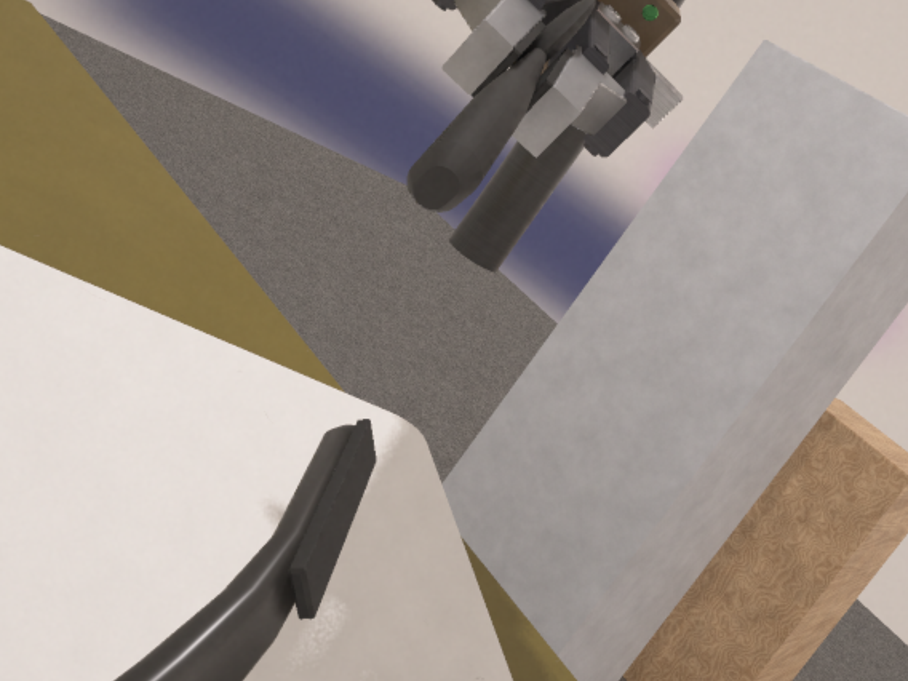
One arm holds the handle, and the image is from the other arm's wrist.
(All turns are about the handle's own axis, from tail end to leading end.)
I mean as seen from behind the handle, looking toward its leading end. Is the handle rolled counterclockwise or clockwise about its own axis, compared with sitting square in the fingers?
counterclockwise
